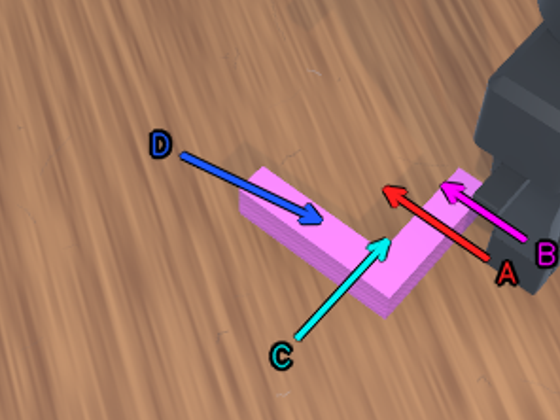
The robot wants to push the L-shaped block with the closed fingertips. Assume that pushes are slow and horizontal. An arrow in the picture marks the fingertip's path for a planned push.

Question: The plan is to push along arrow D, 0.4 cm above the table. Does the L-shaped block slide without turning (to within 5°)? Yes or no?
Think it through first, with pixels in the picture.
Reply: The push goes from (183, 155) to (318, 220).
In the picture, it goes mostly right.
The center of mass is at (367, 237). Projected to the push's height, it's at (366, 243).
The push's line passes through the center of mass.
Pushing right, through the center of mass, slides it with almost no turn.
Answer: Yes
